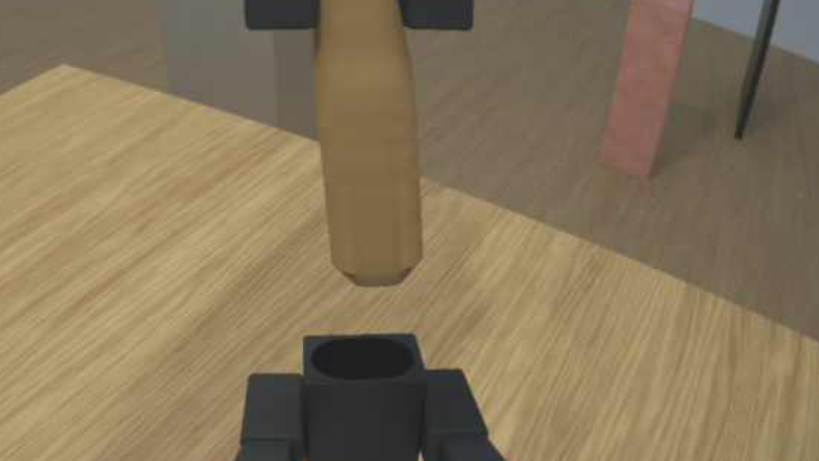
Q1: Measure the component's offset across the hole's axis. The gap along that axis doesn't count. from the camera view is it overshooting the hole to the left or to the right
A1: to the right
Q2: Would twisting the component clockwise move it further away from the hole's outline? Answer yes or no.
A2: Yes
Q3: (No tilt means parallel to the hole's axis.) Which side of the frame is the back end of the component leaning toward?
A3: Left
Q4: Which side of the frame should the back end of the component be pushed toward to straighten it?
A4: Right
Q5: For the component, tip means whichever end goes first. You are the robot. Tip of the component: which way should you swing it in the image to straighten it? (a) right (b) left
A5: b
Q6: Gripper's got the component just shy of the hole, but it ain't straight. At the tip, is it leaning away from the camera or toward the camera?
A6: Away
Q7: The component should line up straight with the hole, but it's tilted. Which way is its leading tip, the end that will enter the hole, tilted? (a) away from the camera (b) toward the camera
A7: a
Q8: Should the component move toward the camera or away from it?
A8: toward
